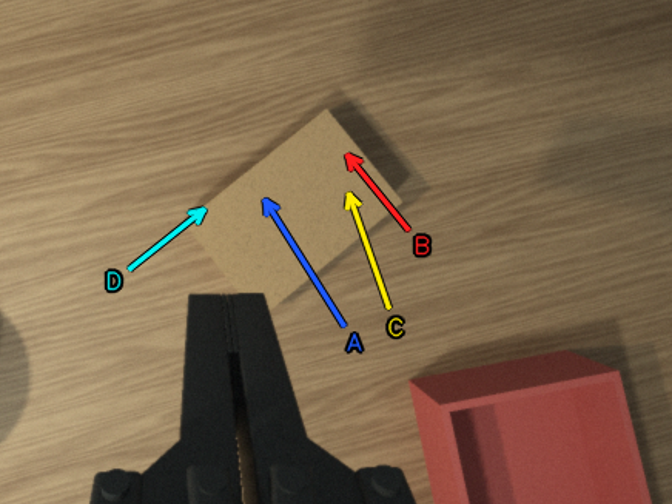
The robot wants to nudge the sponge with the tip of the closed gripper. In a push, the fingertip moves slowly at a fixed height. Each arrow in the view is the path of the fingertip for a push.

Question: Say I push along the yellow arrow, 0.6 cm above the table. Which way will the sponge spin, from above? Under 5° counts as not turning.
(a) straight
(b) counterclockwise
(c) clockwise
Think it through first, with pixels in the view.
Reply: The push goes from (388, 307) to (349, 194).
In the view, it goes mostly up.
The center of mass is at (288, 211).
The push's line passes right of the center of mass.
Pushing up, right of the center of mass, turns it counterclockwise.
Answer: b
